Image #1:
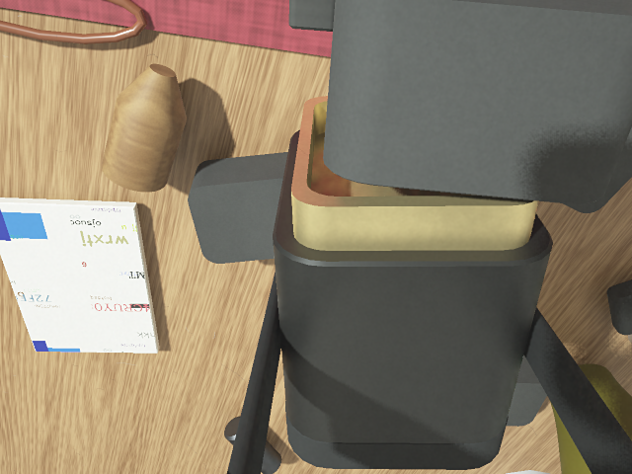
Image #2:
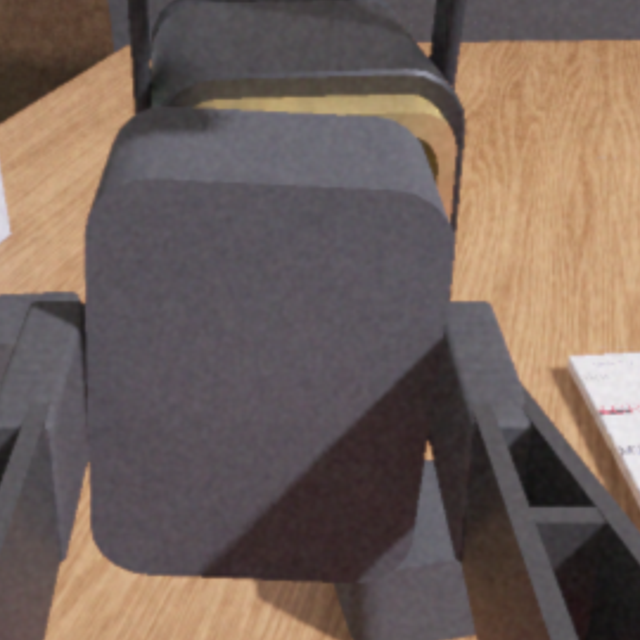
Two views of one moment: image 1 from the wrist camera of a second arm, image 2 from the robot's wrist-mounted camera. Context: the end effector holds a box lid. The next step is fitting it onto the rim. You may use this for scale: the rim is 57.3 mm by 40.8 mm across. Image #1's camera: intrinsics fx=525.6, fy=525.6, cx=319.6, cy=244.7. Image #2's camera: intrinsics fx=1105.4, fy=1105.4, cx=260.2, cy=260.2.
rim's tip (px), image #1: [399, 138]
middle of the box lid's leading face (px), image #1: [443, 125]
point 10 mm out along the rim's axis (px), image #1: [403, 88]
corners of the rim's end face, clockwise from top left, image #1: [305, 96], [470, 94], [551, 205], [288, 207]
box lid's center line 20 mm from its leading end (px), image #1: [465, 17]
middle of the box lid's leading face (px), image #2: [260, 303]
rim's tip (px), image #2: [314, 291]
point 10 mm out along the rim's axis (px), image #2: [323, 323]
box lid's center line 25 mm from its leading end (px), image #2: [260, 396]
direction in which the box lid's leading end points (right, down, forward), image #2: [0.00, -0.46, 0.89]
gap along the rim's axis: 2.4 mm
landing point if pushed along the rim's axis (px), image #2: [259, 295]
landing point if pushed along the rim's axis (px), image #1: [442, 137]

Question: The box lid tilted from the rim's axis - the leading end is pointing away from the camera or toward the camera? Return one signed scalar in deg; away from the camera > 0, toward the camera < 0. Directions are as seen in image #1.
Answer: -1.4

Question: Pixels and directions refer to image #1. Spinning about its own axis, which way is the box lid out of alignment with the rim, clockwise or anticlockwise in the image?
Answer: It's out clockwise.

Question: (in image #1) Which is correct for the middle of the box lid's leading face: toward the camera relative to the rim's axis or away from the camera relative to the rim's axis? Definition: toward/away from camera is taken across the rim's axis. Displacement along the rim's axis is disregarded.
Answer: away

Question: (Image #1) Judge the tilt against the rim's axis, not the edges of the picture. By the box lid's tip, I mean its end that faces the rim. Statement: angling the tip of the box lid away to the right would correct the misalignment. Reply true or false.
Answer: true

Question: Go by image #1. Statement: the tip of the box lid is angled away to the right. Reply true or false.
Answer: false

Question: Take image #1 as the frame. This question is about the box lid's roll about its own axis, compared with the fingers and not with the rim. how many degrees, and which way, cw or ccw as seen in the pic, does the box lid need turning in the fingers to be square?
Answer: 3.0° ccw

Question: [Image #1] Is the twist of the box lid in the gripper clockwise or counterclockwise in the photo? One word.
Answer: clockwise
